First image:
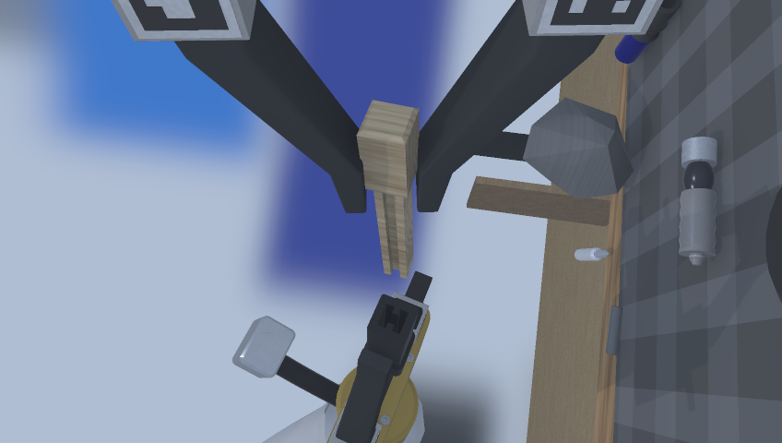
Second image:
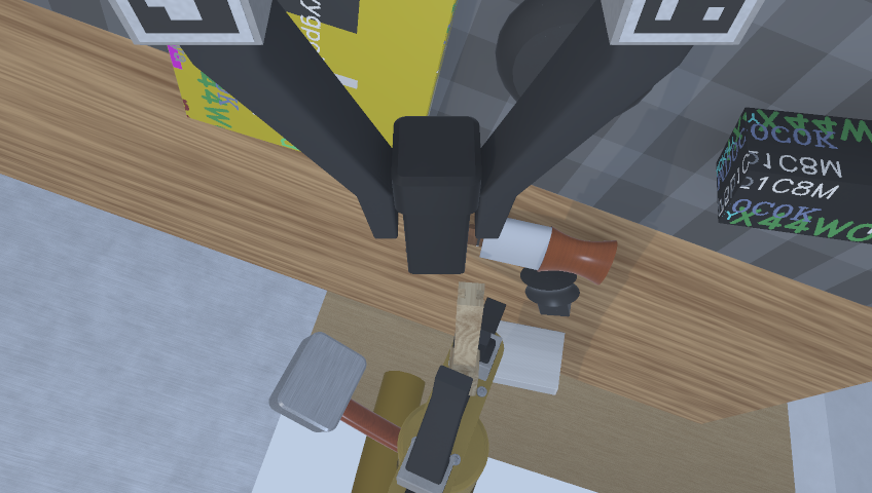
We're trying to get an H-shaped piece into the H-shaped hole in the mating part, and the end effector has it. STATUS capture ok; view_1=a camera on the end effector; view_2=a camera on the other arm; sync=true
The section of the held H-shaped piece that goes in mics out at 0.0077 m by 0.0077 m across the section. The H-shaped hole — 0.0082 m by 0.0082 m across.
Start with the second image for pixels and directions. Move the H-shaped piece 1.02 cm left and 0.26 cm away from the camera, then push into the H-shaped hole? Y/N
No. Swing the H-shaped piece's rear end 6° away from the camera, pivoting on its tip. Roll it 5° clockwise, as seen from its rear end. Then make that move, and slide it straight in.
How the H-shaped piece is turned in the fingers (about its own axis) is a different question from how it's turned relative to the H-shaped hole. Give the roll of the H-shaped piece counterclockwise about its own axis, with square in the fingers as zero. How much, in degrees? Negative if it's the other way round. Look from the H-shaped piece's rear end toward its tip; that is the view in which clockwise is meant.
-18
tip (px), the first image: (399, 265)
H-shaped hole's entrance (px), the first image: (393, 318)
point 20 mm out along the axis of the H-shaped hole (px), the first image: (396, 297)
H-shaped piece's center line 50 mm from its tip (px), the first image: (392, 171)
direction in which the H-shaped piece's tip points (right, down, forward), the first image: [0.05, 0.53, 0.85]
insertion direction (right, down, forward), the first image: [-0.05, 0.49, 0.87]
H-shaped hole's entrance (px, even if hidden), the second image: (436, 249)
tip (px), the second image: (471, 293)
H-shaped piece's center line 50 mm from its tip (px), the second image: (464, 363)
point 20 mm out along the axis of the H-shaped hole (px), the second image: (436, 281)
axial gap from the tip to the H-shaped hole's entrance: 2.12 cm
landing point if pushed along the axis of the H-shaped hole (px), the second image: (475, 260)
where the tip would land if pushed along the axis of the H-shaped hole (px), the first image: (395, 290)
